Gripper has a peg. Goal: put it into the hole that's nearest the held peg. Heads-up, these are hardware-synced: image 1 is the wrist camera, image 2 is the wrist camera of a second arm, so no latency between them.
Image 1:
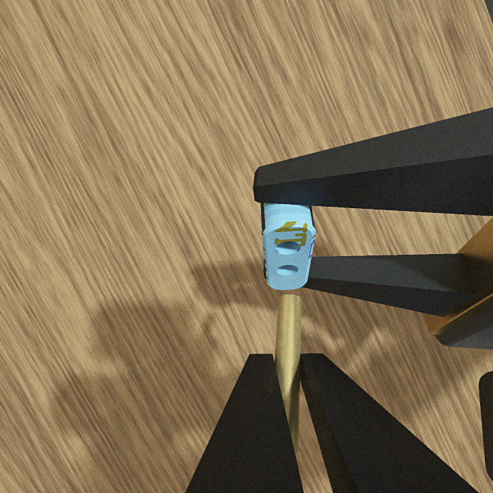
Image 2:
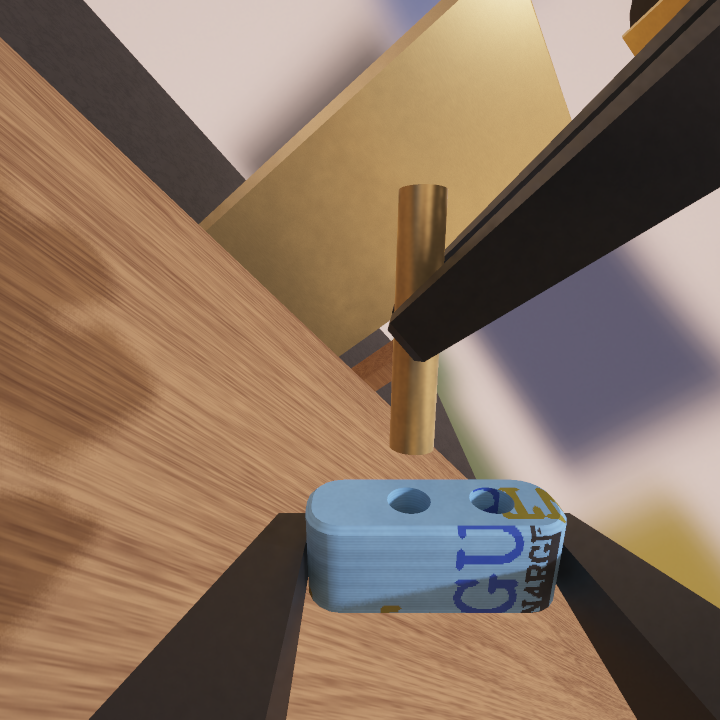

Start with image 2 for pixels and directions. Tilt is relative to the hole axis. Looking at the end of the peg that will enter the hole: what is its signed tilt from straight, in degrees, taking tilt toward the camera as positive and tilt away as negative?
7°
